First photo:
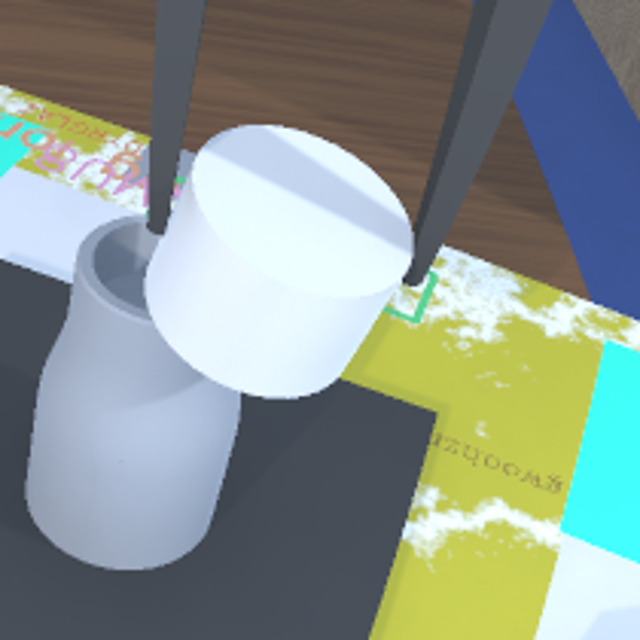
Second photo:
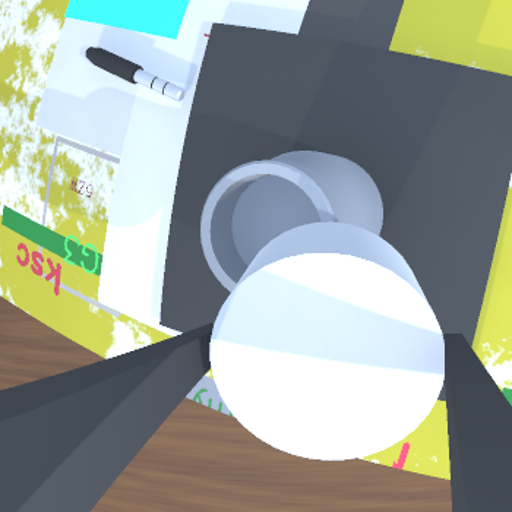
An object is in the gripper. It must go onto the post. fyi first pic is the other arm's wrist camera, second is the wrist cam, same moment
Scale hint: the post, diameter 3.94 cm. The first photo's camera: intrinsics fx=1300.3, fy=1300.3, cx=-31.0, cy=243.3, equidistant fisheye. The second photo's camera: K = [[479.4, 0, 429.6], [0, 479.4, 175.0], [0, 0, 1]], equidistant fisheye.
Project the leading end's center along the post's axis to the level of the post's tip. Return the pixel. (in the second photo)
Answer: [335, 304]
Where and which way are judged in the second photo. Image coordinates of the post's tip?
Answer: [264, 235]
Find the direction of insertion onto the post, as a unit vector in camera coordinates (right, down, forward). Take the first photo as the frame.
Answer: [-0.05, 0.79, 0.62]
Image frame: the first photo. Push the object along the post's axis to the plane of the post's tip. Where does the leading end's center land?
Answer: [243, 336]
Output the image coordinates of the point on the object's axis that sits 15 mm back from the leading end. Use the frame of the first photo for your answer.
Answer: [277, 260]
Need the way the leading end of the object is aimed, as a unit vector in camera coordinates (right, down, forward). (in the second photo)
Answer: [-0.18, -0.09, 0.98]
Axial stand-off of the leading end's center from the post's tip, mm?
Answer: 7.2 mm
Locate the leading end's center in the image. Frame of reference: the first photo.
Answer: [250, 310]
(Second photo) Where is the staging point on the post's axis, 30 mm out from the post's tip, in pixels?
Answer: [216, 252]
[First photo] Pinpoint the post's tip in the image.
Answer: [165, 266]
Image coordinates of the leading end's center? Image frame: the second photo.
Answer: [330, 311]
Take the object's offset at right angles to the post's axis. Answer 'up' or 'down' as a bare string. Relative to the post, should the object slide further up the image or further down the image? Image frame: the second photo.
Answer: up
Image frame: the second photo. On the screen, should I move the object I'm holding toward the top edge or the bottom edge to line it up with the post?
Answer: top
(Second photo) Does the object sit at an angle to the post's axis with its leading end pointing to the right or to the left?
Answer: left
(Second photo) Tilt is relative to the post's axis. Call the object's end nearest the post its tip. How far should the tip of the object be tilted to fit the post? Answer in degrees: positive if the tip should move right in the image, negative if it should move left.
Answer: +10.3°
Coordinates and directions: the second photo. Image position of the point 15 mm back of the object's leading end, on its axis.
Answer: [328, 336]
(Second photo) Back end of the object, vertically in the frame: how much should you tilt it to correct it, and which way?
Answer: 4.9°, up
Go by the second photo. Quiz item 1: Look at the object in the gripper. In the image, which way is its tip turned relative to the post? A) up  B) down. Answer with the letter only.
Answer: A
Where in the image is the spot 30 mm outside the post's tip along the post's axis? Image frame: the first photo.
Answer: [187, 152]
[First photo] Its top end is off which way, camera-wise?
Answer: Toward the camera.
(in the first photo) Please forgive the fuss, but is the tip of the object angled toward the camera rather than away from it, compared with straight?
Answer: No
